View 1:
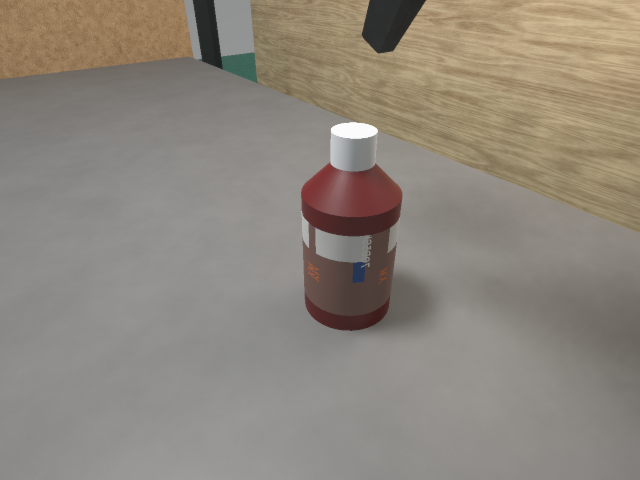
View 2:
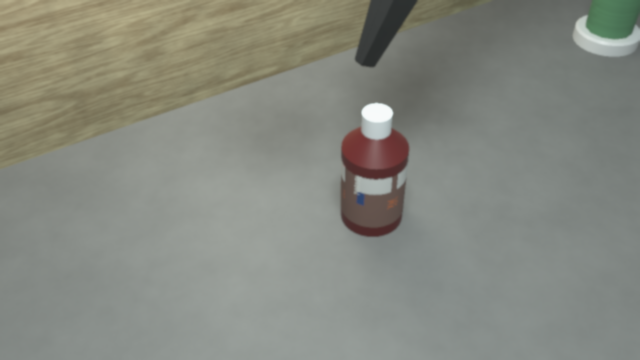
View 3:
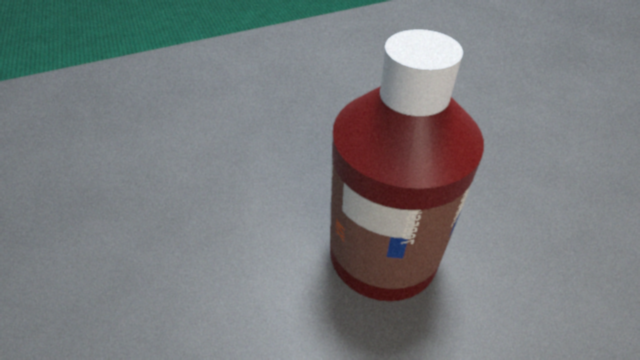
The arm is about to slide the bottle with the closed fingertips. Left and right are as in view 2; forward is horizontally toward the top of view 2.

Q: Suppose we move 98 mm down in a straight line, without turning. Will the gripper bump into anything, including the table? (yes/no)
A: yes
